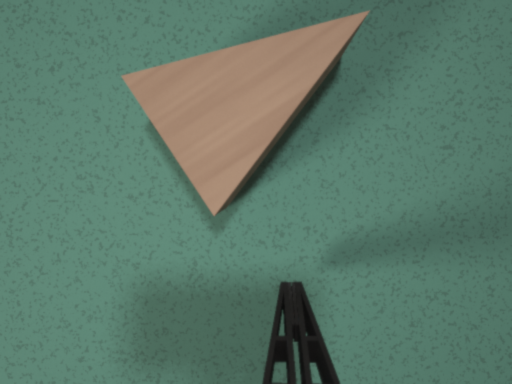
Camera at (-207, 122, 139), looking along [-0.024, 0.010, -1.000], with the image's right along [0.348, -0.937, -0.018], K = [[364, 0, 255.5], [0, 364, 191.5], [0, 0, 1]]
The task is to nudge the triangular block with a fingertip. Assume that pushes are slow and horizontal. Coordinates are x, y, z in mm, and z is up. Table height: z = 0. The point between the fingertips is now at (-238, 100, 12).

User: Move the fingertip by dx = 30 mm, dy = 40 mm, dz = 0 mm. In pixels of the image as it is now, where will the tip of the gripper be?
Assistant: (211, 170)

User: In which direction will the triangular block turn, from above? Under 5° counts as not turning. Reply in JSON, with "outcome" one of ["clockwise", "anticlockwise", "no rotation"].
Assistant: {"outcome": "clockwise"}

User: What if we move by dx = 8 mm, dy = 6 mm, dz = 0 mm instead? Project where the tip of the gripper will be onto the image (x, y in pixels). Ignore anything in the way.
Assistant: (283, 263)

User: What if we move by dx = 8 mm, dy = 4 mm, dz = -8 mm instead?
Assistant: (288, 259)
